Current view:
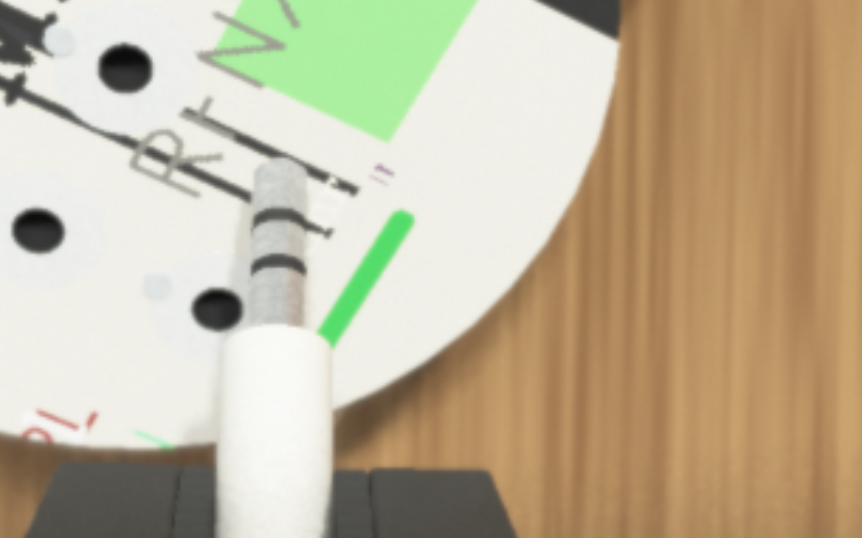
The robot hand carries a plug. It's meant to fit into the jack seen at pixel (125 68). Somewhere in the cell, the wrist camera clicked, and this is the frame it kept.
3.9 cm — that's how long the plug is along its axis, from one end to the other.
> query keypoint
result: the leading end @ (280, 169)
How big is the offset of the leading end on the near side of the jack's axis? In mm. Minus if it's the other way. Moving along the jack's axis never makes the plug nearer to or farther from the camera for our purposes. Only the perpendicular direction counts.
-4.5
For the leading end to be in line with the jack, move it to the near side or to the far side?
Near side
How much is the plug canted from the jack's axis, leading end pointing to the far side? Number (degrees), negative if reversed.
-26
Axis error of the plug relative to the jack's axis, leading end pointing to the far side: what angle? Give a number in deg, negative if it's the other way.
-26
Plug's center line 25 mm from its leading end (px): (273, 514)
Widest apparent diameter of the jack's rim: 58 px
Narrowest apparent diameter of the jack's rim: 52 px
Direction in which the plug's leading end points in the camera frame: [0.02, -0.87, 0.49]
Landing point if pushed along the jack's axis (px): (279, 136)
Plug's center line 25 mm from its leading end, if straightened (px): (286, 385)
